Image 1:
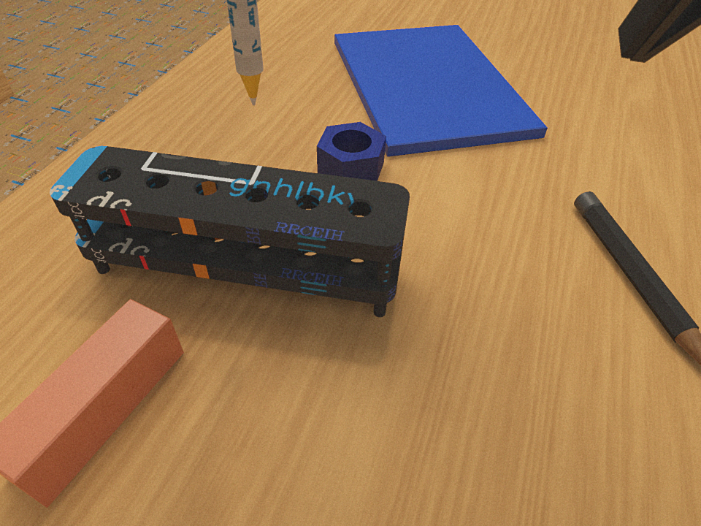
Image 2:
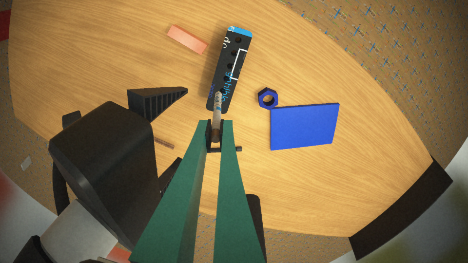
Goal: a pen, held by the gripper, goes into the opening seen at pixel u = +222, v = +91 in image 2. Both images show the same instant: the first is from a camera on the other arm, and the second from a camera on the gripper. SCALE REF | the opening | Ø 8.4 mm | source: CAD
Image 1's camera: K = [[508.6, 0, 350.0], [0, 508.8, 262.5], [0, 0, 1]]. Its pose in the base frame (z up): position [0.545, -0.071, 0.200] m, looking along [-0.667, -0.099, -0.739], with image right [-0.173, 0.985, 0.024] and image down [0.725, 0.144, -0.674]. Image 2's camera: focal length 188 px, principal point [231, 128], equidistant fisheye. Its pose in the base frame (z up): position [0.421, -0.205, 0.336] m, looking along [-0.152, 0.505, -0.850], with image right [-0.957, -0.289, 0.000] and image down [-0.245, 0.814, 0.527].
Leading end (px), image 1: [253, 105]
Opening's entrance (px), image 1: [307, 200]
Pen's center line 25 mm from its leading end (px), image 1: [243, 18]
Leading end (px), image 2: [218, 91]
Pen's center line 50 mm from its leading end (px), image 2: [217, 109]
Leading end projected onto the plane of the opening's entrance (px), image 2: [220, 81]
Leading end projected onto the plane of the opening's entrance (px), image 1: [267, 207]
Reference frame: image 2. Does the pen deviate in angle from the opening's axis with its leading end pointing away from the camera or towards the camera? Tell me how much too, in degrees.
Towards, 0.2°
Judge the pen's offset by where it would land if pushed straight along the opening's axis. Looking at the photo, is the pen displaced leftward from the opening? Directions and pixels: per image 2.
Yes
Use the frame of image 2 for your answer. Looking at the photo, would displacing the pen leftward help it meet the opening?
No
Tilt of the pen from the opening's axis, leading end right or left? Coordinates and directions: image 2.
Left
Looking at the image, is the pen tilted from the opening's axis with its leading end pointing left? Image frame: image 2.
Yes
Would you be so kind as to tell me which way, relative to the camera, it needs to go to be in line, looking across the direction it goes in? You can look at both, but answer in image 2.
Away from the camera
